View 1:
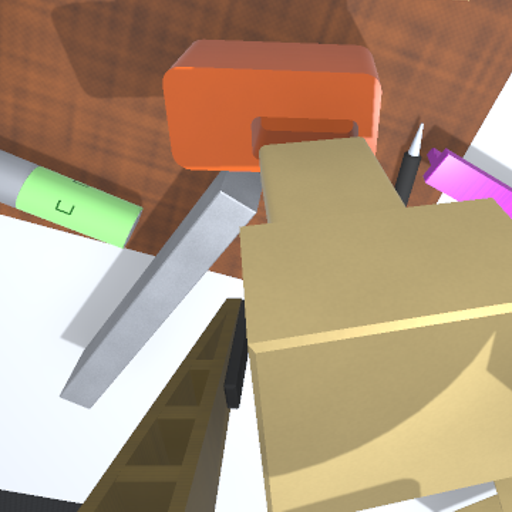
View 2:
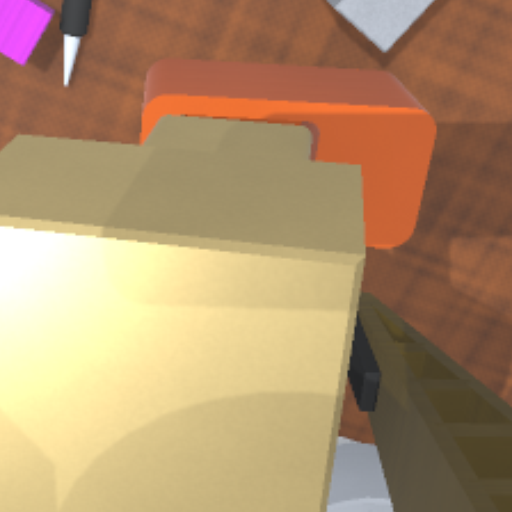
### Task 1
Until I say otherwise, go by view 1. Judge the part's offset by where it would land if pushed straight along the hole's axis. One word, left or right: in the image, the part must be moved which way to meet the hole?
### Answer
left
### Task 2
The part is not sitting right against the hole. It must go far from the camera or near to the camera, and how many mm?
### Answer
Near to the camera, by 3 mm.
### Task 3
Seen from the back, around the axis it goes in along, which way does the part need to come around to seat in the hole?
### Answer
Clockwise
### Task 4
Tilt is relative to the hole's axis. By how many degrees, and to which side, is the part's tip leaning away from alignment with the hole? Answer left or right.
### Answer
11.3 degrees, left
